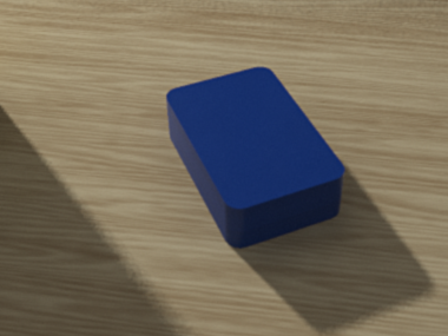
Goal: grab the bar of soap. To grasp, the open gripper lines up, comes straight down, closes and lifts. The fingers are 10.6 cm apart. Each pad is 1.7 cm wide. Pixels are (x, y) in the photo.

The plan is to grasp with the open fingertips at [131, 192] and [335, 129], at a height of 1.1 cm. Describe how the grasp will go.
It's held firmly, and lifts cleanly.
